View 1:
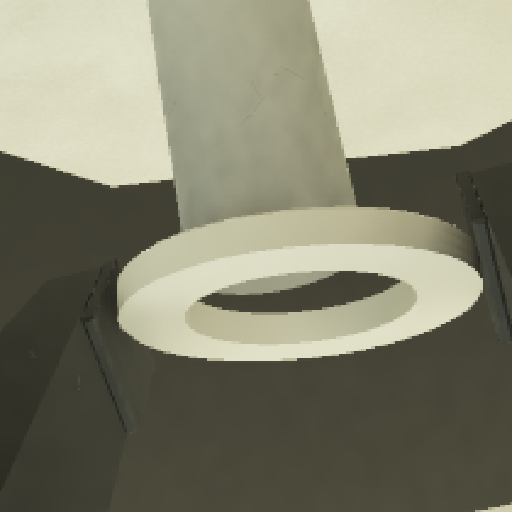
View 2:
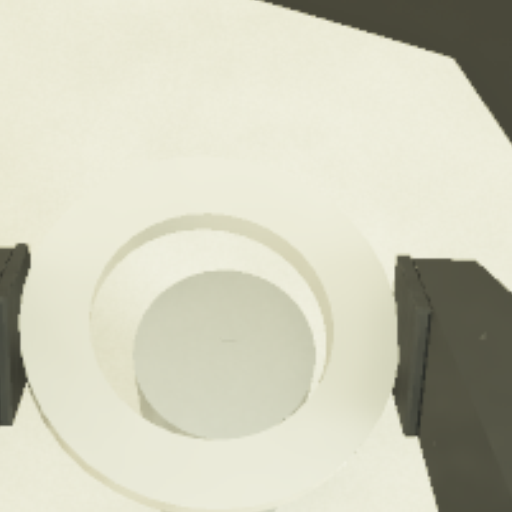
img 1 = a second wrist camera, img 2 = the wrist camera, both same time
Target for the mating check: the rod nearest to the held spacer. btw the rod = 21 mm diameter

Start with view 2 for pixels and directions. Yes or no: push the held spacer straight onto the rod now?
No. Swing the held spacer's back end 5.6° left, pivoting on its leading end. Then slide it straight on.
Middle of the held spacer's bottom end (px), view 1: (298, 277)
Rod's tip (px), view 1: (277, 260)
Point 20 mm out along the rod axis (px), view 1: (310, 424)
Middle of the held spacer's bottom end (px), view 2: (208, 336)
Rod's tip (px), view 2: (224, 352)
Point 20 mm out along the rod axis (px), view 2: (228, 281)
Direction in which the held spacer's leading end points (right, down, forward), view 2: [-0.13, 0.46, 0.88]
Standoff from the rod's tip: 2.2 mm
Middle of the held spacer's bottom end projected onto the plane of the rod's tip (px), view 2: (208, 343)
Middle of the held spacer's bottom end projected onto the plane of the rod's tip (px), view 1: (294, 259)

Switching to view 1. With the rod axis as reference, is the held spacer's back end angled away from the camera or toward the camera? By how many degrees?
Away, 0.9°
